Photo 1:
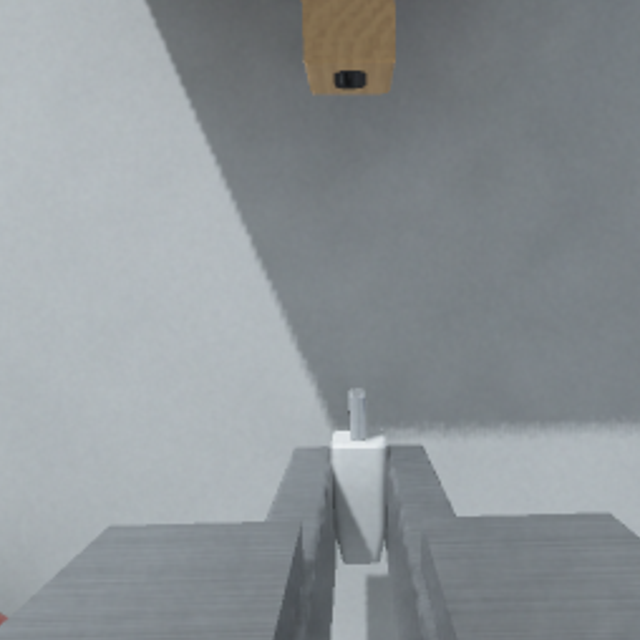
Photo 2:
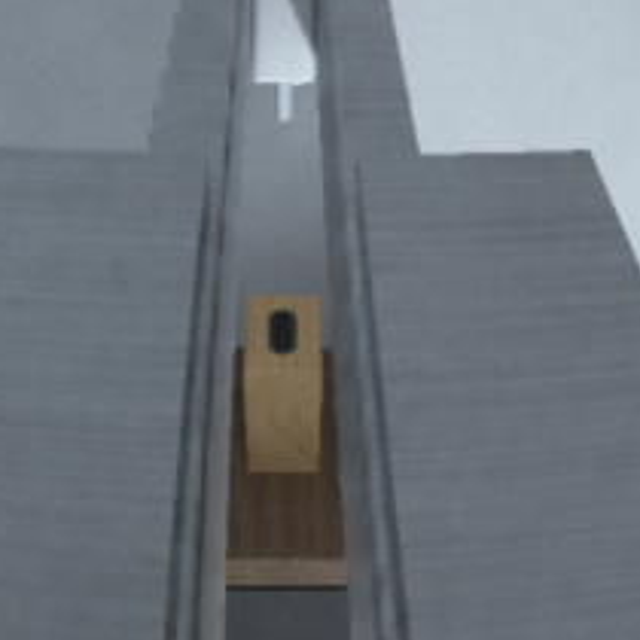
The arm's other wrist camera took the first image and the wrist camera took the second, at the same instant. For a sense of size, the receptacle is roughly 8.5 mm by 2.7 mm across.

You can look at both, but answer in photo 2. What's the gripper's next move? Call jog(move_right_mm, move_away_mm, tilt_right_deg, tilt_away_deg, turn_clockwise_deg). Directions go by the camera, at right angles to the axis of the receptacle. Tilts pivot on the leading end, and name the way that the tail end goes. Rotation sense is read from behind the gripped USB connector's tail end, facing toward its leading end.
jog(-0.1, 0.0, 0, -1, 0)
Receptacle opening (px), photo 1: (350, 79)
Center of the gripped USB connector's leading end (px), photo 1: (357, 391)
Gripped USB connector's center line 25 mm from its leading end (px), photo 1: (361, 546)
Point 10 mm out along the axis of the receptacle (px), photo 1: (352, 155)
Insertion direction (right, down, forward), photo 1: [-0.02, -0.97, -0.23]
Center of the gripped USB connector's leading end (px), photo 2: (282, 105)
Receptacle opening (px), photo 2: (282, 331)
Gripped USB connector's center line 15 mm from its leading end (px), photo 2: (283, 5)
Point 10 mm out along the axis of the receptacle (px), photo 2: (282, 287)
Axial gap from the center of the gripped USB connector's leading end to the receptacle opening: 44.0 mm
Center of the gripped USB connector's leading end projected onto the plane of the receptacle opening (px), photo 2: (283, 331)
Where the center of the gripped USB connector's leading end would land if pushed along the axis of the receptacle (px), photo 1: (349, 79)
